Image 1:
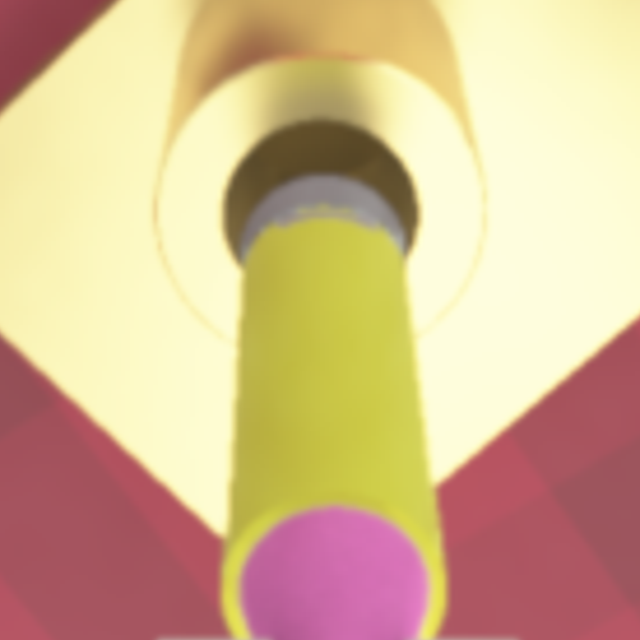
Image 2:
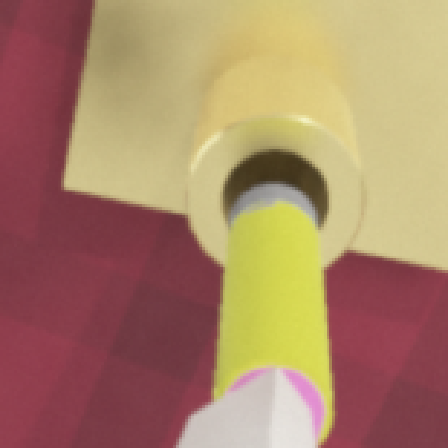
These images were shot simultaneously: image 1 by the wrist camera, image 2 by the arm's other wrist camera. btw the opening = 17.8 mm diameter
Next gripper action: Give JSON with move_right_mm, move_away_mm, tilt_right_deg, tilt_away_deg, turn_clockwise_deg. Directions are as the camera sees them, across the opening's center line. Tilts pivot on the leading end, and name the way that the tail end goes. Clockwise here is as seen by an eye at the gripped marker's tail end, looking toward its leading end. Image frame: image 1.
{"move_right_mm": -0.1, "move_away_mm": 0.4, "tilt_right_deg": 0, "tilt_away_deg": 0, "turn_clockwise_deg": 0}
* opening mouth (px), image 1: (320, 216)
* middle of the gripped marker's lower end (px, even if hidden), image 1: (323, 249)
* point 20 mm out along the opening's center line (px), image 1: (322, 299)
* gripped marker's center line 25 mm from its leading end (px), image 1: (326, 365)
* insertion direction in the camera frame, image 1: [0.00, -0.41, 0.91]
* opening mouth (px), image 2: (275, 201)
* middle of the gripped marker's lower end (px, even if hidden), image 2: (273, 222)
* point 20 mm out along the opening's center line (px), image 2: (275, 247)
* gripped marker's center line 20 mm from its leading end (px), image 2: (273, 272)
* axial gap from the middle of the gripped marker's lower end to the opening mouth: 9.5 mm
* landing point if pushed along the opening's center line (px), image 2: (273, 202)
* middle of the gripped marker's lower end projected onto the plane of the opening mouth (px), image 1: (322, 212)
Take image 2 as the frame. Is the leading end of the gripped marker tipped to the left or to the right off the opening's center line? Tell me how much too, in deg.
0°
